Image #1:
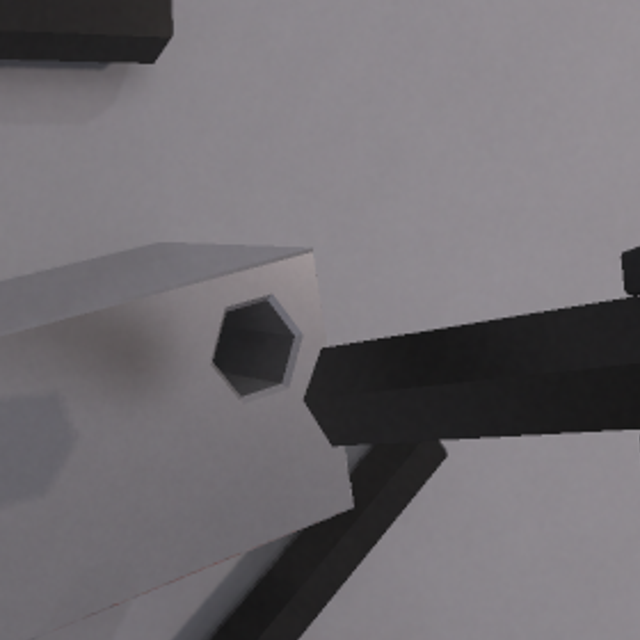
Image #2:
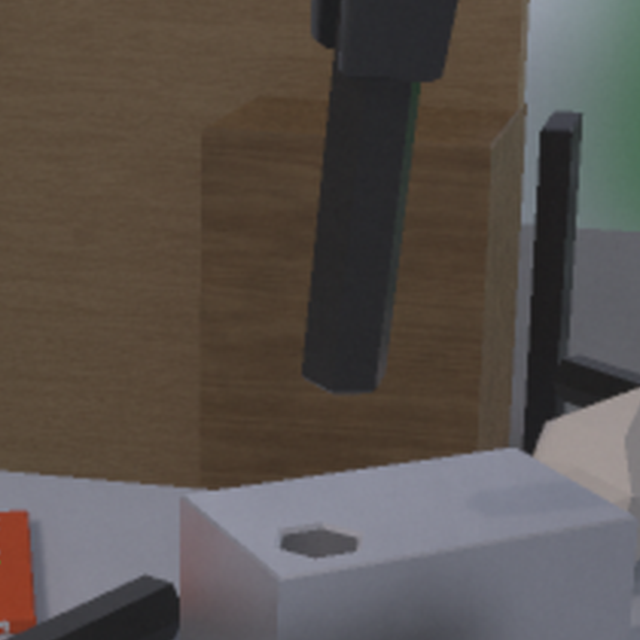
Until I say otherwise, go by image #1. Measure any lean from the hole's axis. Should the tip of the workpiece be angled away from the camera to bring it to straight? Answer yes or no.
no
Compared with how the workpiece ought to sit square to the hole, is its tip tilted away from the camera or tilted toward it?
Away from the camera
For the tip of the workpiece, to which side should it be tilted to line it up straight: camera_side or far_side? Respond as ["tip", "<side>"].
["tip", "camera_side"]
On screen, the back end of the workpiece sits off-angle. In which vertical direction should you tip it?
Down
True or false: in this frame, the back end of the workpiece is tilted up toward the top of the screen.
True
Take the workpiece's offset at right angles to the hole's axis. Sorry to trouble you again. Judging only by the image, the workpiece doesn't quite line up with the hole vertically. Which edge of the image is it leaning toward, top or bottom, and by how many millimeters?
Bottom, 5 mm
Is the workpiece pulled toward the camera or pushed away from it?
pulled
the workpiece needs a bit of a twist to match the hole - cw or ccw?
ccw
